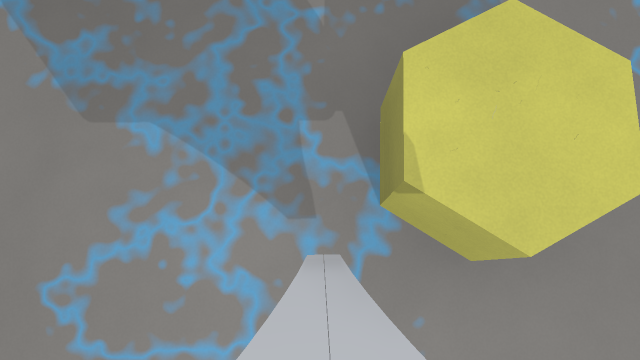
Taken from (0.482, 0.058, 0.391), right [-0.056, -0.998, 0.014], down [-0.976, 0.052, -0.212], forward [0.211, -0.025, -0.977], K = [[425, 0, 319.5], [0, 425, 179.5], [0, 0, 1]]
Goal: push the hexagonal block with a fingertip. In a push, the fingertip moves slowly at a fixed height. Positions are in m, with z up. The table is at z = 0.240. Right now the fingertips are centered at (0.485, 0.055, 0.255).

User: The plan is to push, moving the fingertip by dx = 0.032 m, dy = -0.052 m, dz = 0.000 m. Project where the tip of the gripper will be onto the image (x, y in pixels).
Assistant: (473, 156)

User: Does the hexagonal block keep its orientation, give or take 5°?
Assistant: Yes

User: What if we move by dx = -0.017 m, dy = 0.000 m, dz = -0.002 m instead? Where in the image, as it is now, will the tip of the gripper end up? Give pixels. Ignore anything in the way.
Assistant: (326, 318)

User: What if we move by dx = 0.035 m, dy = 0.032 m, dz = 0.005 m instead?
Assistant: (217, 155)
